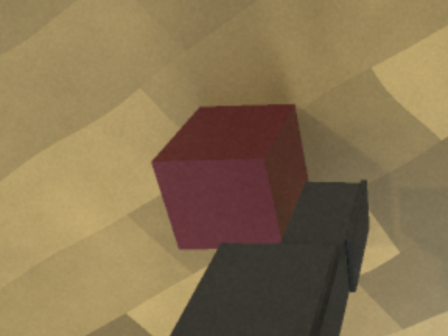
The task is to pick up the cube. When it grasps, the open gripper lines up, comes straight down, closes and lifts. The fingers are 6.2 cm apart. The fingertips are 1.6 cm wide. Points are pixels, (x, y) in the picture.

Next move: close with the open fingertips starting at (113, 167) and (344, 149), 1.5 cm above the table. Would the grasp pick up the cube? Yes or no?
Yes
